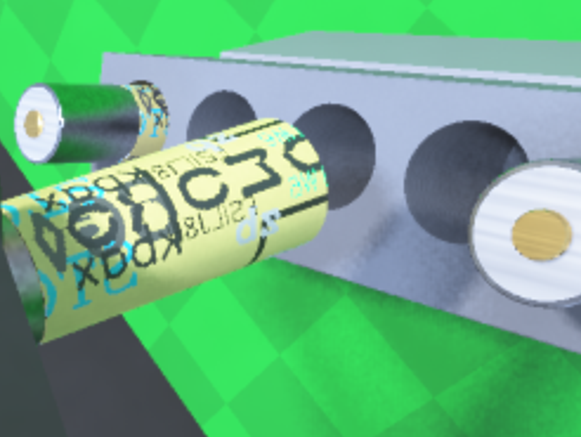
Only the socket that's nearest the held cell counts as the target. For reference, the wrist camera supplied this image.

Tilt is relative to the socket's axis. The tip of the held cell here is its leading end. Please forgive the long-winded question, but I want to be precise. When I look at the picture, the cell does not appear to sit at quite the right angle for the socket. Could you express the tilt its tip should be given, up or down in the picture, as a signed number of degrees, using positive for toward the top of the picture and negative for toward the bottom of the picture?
-13°

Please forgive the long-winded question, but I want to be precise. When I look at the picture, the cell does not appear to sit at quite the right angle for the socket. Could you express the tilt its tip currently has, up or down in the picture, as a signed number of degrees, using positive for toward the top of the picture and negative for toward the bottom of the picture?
+13°

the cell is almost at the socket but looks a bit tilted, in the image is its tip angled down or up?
its tip is angled up.

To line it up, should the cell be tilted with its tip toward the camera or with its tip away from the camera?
Tilt it 13° with its tip away from the camera.

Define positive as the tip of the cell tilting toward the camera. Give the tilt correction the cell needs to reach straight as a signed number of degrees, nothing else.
-13

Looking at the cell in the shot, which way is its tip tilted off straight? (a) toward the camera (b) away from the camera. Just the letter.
a

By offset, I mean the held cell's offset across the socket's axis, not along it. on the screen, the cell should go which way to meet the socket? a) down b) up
a

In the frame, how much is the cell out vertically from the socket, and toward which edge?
2 mm, toward the top edge

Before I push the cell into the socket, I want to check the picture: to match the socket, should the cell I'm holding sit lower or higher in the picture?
lower
